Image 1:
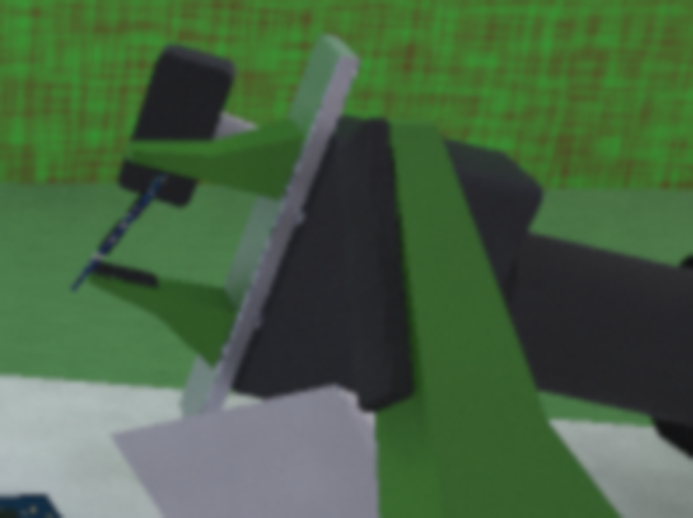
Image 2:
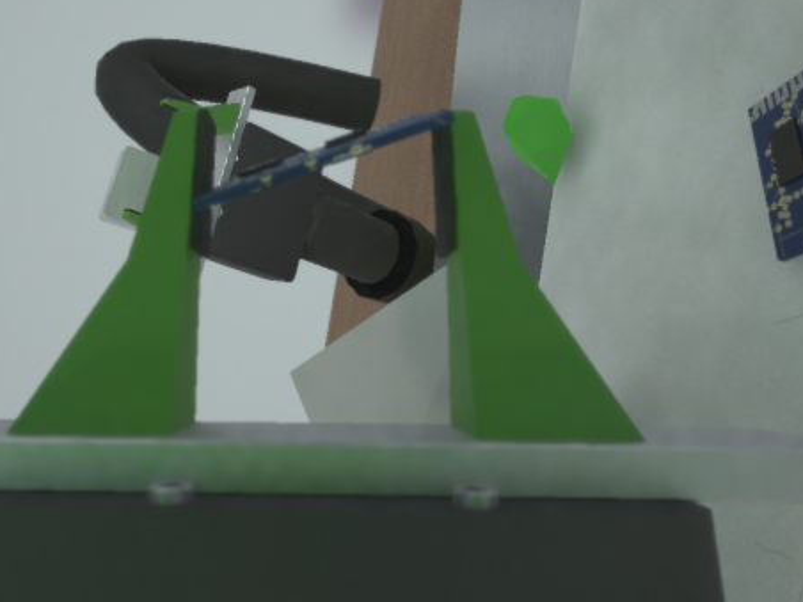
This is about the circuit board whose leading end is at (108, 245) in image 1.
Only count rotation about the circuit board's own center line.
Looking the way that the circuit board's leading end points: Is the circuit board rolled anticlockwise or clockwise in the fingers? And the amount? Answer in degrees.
Anticlockwise, 19°

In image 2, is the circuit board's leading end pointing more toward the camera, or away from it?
Away

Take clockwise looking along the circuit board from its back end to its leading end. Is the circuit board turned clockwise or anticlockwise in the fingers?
Anticlockwise
